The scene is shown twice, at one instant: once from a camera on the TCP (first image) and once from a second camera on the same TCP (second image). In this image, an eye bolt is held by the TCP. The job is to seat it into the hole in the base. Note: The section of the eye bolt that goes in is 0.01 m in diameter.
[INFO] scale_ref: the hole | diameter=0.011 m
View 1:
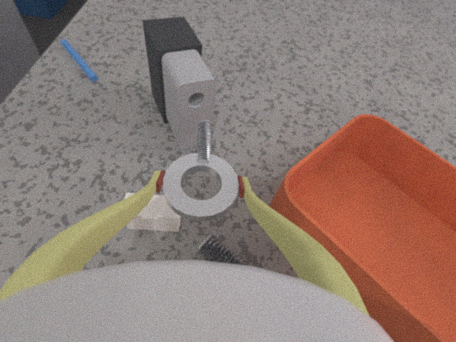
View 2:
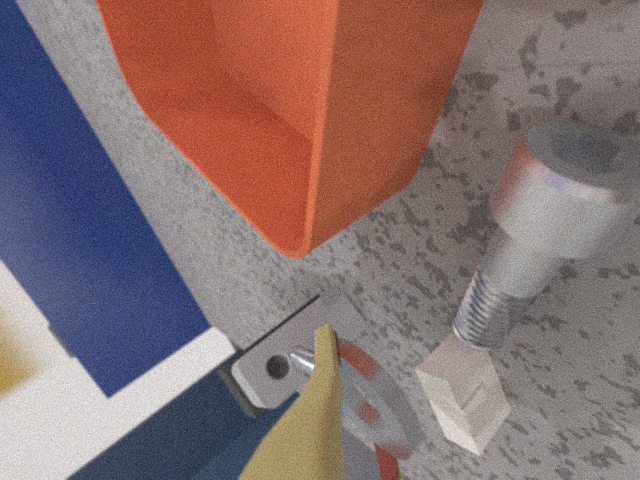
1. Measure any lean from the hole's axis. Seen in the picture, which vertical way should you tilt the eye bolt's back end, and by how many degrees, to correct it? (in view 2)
Up, 20°
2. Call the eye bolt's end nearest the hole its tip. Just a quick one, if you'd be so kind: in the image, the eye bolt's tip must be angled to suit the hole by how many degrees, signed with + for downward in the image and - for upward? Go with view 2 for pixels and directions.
+20°
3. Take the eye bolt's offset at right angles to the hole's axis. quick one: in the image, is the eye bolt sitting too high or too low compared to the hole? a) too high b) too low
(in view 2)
a
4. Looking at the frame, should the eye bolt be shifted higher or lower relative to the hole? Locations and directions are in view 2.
Lower
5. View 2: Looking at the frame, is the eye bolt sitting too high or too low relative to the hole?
Too high
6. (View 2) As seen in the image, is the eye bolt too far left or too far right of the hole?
Too far right
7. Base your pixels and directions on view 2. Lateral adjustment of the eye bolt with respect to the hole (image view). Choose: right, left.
Left
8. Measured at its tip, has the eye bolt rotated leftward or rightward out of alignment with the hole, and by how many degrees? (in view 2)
Leftward, 14°
